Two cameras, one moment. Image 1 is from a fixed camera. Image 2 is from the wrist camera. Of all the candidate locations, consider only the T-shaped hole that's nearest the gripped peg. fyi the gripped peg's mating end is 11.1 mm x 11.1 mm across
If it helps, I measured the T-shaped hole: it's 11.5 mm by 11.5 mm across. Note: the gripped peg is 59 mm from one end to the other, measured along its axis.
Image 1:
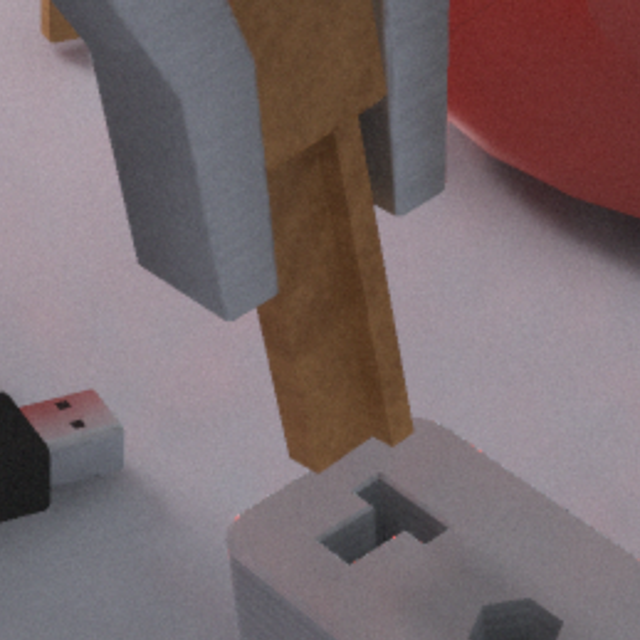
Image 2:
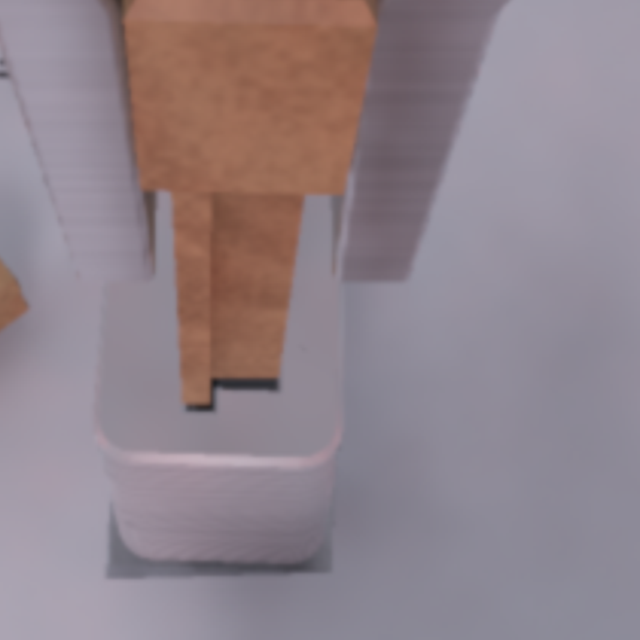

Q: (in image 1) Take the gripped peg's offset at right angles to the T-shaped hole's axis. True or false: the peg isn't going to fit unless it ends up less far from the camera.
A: True

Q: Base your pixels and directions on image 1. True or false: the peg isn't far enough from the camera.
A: False

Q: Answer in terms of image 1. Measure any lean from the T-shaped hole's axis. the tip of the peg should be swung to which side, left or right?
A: left

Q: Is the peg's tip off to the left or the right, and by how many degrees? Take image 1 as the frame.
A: The right, 5°

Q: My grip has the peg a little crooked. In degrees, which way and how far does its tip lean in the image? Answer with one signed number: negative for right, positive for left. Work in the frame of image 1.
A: -5°

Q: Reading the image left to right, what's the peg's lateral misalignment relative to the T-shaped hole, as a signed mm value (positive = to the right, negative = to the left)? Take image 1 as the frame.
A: -2.7 mm

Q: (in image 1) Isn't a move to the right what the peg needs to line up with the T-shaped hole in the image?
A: Yes

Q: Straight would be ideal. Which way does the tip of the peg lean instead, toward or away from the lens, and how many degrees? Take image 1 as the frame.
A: Toward the lens, 3°

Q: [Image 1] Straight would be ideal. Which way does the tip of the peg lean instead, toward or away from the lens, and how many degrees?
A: Toward the lens, 3°
